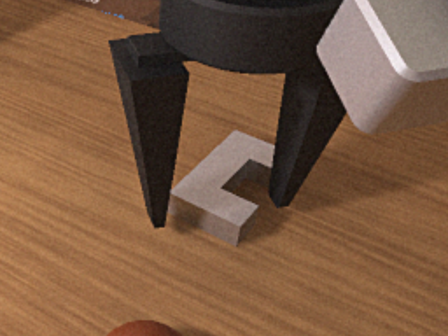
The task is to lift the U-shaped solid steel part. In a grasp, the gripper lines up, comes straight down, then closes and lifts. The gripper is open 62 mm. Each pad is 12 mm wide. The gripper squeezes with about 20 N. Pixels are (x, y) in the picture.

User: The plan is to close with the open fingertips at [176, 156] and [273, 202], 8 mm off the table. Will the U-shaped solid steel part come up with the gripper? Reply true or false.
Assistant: true
